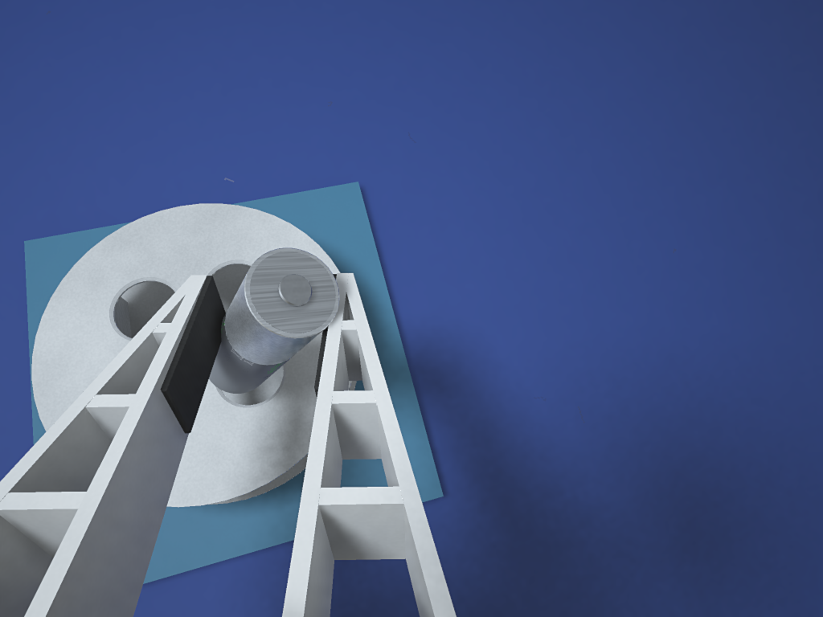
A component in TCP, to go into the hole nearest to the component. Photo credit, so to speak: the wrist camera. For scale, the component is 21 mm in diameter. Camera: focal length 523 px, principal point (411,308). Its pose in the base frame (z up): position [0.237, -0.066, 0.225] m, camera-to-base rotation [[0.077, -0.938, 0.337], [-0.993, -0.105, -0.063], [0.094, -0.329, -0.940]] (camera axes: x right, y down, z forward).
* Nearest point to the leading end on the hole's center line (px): (243,365)
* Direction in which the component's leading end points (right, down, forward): [-0.45, 0.31, 0.84]
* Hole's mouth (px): (250,372)
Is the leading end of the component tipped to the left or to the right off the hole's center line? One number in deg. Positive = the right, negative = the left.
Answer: -22
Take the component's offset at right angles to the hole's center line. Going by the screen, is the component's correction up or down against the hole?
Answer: The correction is down on the screen.
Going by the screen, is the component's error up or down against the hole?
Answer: The error is up on the screen.
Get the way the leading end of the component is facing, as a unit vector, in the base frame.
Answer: [-0.04, 0.37, -0.93]
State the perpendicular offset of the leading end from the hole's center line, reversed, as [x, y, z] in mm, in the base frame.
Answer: [-0.8, -2.1, 0.0]
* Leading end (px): (237,362)
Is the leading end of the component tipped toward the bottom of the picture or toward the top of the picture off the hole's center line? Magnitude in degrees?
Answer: Down, 1 degree
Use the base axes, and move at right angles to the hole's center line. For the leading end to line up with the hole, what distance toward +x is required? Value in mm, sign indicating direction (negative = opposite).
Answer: -1
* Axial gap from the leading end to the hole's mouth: 11 mm
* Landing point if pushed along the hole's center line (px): (244,369)
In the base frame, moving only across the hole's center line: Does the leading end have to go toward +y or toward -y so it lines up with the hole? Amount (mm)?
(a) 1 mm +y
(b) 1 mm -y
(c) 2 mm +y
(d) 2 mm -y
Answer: d
